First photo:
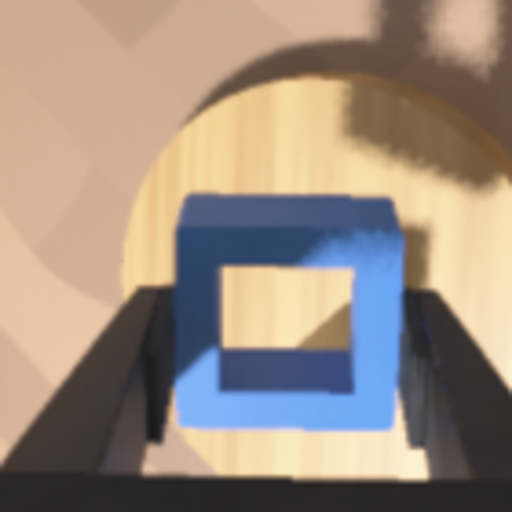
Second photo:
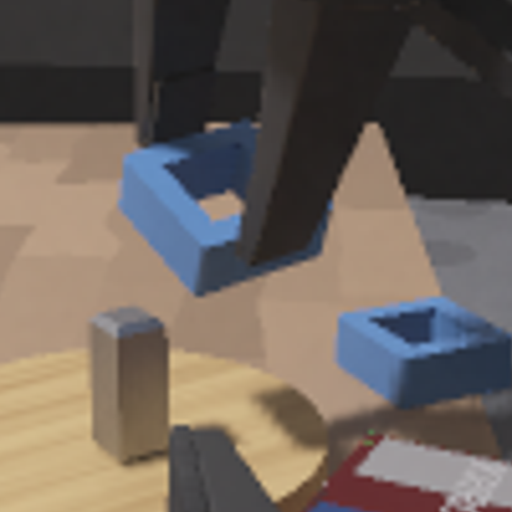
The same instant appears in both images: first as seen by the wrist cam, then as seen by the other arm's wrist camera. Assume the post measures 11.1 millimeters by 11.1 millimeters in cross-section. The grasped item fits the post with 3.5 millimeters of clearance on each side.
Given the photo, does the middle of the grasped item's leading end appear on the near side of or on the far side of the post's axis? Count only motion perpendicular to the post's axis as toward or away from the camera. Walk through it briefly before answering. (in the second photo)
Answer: The second photo: leading end at [218, 230], post at [127, 314]
The first photo: leading end at [287, 290], post at [316, 395]
Let g be the gap along the axis, d the offset away from the second photo's camera, and s the offset to the right in the second photo
s ≈ 17.7 mm
In the second photo it looks 16.0 mm out along the axis: 0.93 g + 0.36 d - 0.01 s = 16.0
In the first photo it looks -13.1 mm across the axis (right is positive): -1.0 d - 0.09 s = -13.1
Solving: g = 12.9 mm, d = 11.5 mm
Final answer: Far side
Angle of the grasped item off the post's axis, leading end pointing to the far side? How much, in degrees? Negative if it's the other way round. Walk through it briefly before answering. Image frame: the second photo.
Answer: If it were straight, the grasped item would be seen about 72° from end-on
It's seen about 50° from end-on
Its back end leans 72 - 50 = 22° to the near side, so its leading end points to the far side
Final answer: 22
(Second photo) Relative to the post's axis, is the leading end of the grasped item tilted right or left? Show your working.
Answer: Leading end at [218, 230]
10 mm back along its center line: [225, 190]
If it were straight, that would be at [217, 181]
The difference has a component of 6.9 px right
At about 5.26 px/mm, that's 6.9 / 5.26 = 1.3 mm
Its back end leans asin(1.3 / 10) = 7° that way, so its leading end points left
Final answer: Left
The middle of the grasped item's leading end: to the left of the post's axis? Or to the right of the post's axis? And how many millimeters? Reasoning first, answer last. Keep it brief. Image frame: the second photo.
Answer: Leading end at [218, 230], post at [127, 314]
Gap along the axis ≈ 12.9 mm
Pushed straight on, it lands at [218, 292]
Its miss has a component of 91.7 px right
Scale that way ≈ 5.17 px/mm
Offset = 91.7 / 5.17 = 17.7 mm
Final answer: Right, 17.7 mm
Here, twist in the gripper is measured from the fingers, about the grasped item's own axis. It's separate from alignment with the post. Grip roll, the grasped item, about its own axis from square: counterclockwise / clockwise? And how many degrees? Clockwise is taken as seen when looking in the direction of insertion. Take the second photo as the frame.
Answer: 0°
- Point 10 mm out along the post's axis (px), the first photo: [291, 420]
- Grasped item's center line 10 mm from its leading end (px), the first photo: [287, 322]
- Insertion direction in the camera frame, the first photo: [0.41, -0.17, 0.90]
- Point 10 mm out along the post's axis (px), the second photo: [125, 265]
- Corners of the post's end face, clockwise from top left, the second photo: [99, 312], [134, 304], [155, 317], [119, 325]
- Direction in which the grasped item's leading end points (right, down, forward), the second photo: [-0.06, 0.75, 0.65]
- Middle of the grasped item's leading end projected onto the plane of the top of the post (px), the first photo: [321, 265]
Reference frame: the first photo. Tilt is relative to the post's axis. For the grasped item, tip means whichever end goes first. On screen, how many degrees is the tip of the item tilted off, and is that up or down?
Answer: 6°, up
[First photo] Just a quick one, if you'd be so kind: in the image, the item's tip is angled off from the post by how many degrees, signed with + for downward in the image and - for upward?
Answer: -6°
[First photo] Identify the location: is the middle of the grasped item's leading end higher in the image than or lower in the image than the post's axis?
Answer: Higher
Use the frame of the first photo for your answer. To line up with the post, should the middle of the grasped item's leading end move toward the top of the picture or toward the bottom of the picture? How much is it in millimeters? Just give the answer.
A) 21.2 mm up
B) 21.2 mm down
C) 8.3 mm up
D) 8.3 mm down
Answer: B
